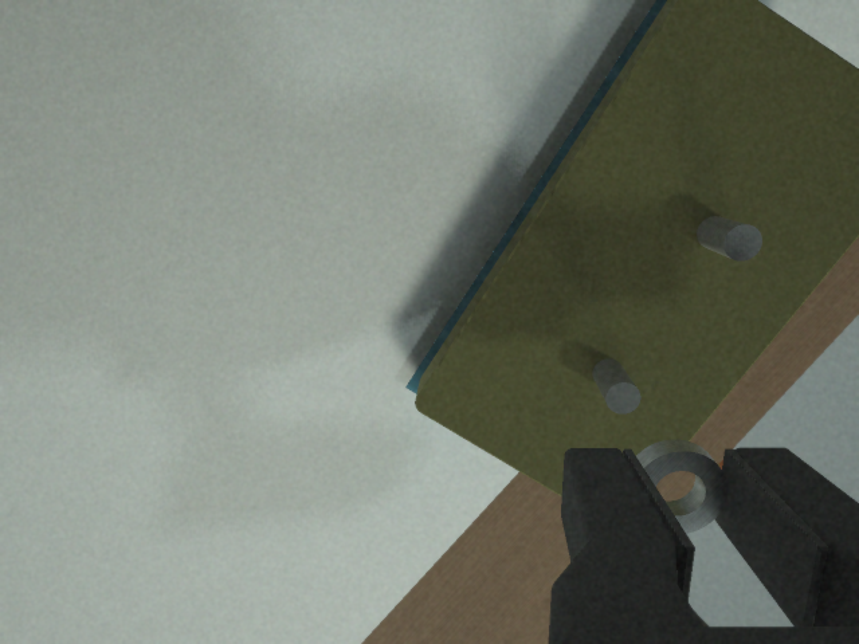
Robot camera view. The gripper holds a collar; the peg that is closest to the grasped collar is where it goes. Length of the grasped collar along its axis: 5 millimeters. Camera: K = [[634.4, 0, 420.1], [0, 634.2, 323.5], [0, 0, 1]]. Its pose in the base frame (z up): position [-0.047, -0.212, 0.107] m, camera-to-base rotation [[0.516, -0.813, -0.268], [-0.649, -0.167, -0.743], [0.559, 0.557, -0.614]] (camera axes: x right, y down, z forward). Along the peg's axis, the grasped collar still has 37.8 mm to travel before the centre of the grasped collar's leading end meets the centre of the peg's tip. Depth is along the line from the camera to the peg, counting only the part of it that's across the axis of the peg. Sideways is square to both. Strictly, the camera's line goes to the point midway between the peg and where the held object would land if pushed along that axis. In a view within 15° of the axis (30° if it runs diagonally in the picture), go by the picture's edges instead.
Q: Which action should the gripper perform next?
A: It's lined up and straight, so guide it straight on.
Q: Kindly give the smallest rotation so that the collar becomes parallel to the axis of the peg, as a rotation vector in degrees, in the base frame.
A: [-2, 0, 0]
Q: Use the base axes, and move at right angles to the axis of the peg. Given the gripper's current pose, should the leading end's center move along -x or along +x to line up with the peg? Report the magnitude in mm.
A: 0 mm
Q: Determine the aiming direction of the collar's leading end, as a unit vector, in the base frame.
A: [-0.01, -0.70, -0.71]
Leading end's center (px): [670, 479]
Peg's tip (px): [623, 398]
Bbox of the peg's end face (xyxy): [606, 382, 640, 414]
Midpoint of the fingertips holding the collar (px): [673, 484]
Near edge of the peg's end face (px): [615, 384]
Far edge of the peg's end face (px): [631, 411]
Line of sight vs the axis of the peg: 25°
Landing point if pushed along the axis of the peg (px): [622, 398]
